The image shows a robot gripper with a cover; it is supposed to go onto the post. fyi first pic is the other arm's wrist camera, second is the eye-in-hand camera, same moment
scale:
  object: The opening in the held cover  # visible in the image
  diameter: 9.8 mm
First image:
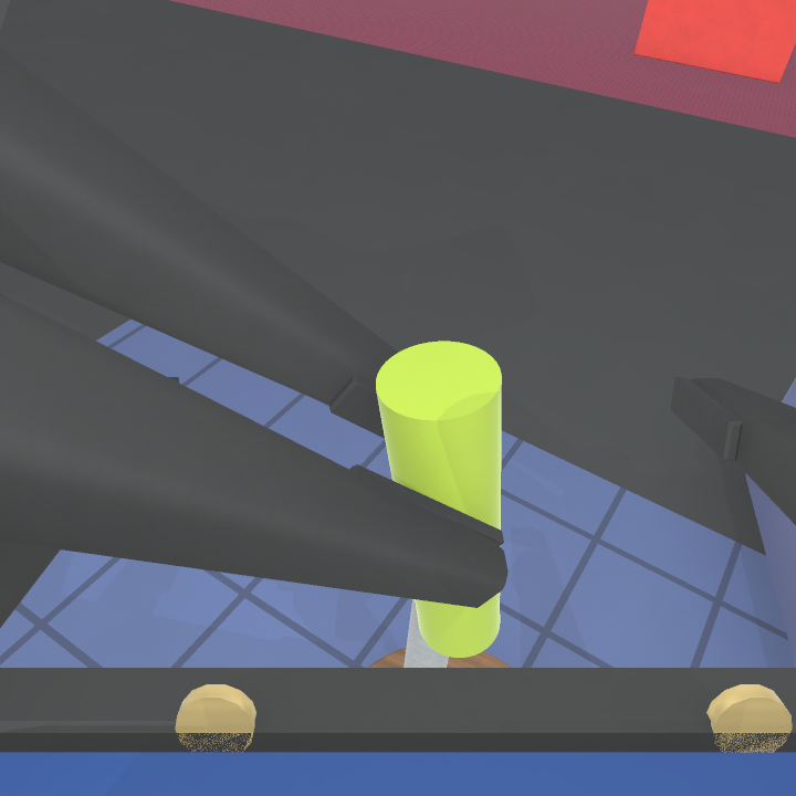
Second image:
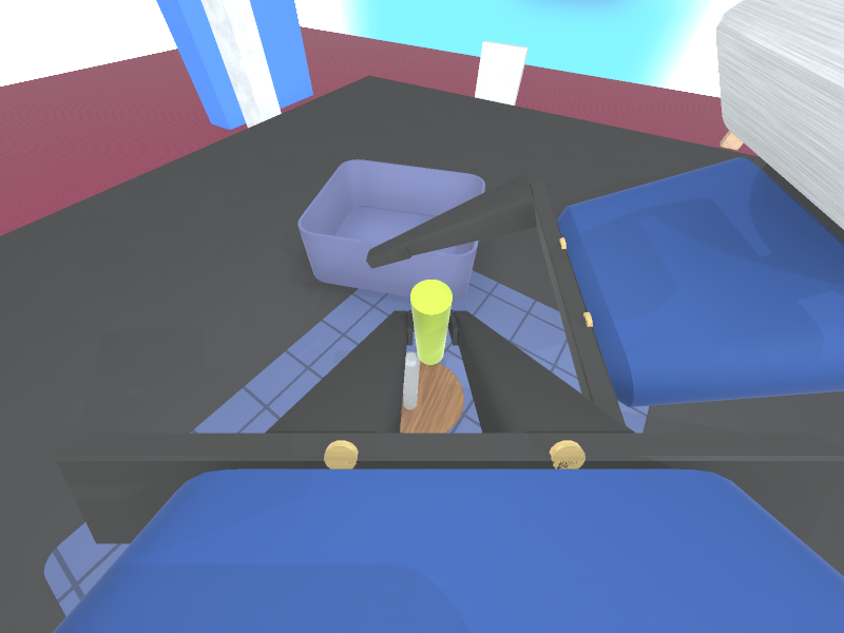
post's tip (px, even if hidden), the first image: [440, 575]
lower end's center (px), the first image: [459, 621]
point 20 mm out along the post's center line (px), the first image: [452, 507]
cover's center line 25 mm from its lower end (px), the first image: [451, 527]
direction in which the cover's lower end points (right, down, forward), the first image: [0.10, 0.76, 0.64]
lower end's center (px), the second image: [430, 352]
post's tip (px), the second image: [411, 357]
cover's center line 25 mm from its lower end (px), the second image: [430, 331]
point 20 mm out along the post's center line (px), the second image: [412, 335]
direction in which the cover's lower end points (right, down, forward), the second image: [0.03, 0.48, 0.87]
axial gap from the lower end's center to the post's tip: 1.2 mm
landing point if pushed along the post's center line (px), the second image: [430, 353]
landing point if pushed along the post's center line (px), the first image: [458, 625]
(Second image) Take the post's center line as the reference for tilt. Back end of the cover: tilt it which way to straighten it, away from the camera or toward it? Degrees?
Away from the camera, 9°
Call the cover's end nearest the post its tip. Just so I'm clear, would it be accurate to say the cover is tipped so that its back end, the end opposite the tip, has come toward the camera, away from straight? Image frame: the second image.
Yes
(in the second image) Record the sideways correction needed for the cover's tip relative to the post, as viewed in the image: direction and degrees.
Left, 3°
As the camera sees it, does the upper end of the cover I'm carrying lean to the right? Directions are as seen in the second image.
No
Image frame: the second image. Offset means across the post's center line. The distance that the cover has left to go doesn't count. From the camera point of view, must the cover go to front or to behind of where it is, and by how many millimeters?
To front, 2.9 mm
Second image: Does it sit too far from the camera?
Yes.
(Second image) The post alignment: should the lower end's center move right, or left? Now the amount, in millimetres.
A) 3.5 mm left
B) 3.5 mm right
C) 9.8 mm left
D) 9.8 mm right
C
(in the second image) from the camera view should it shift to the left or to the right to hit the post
to the left
